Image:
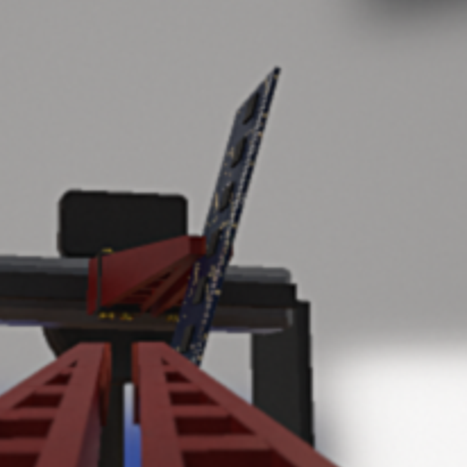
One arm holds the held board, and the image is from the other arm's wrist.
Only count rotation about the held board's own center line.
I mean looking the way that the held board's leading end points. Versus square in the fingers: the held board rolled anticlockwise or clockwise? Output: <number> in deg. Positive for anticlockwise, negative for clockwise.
+16

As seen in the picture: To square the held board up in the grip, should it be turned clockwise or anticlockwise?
Anticlockwise

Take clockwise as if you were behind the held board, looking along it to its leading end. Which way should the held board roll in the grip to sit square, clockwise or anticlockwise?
Clockwise
